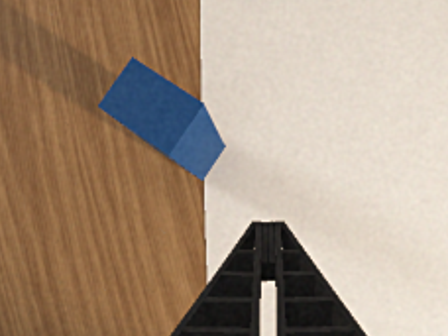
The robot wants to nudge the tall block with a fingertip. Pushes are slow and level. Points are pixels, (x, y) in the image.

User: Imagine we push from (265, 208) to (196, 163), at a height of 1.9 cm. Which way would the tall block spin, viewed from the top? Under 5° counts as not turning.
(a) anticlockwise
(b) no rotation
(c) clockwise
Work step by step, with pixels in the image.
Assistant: In the image, it goes mostly left.
The center of mass is at (173, 130). Projected to the push's height, it's at (185, 142).
The push's line passes below the center of mass.
Pushing left, below the center of mass, turns it clockwise.
Answer: c
